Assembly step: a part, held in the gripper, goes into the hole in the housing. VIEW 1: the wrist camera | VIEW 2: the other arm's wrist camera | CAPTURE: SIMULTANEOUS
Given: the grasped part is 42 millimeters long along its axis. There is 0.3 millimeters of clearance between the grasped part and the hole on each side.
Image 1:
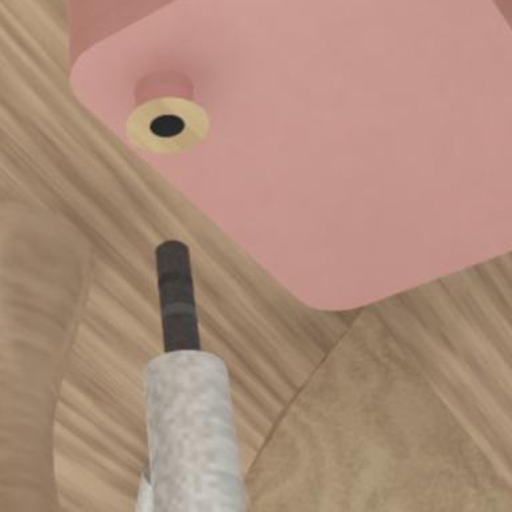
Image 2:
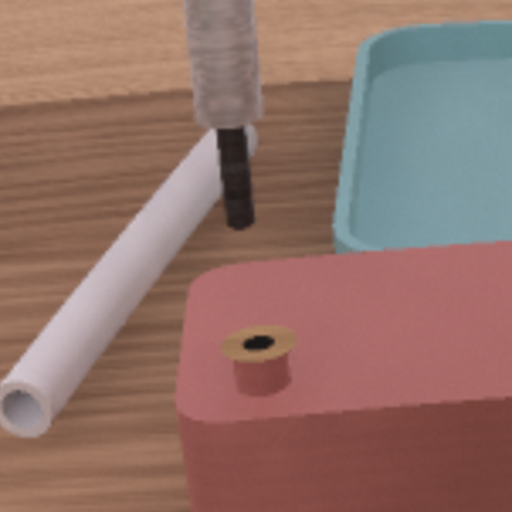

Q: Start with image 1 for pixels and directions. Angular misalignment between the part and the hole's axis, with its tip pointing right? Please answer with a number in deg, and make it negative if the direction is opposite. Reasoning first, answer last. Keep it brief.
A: Tip at (171, 246)
20 mm back along its center line: (191, 434)
If it were straight, that would be at (191, 434)
The difference has a component of 0.0 px right
At about 11.28 px/mm, that's 0.0 / 11.28 = 0.0 mm
Its rear end leans asin(0.0 / 20) = 0° that way
Answer: 0
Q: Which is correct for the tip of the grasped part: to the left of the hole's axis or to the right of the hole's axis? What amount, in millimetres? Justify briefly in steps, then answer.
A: Tip at (171, 246), hole at (167, 125)
Gap along the axis ≈ 16.4 mm
Pushed straight in, it lands at (158, 126)
Its miss has a component of 8.6 px left
Scale that way ≈ 8.77 px/mm
Offset = 8.6 / 8.77 = 1.0 mm
Answer: 1.0 mm left
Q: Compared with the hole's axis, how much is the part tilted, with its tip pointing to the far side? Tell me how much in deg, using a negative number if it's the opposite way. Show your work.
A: Tip at (171, 246)
20 mm back along its center line: (191, 434)
If it were straight, that would be at (191, 434)
The difference has a component of 0.0 px to the near side
At about 5.33 px/mm, that's 0.0 / 5.33 = 0.0 mm
Its rear end leans asin(0.0 / 20) = 0° that way
Answer: 0
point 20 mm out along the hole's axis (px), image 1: (184, 275)
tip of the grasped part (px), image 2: (241, 226)
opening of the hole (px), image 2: (258, 343)
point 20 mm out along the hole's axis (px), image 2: (242, 195)
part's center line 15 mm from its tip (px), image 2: (228, 109)
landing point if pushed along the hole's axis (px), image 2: (254, 347)
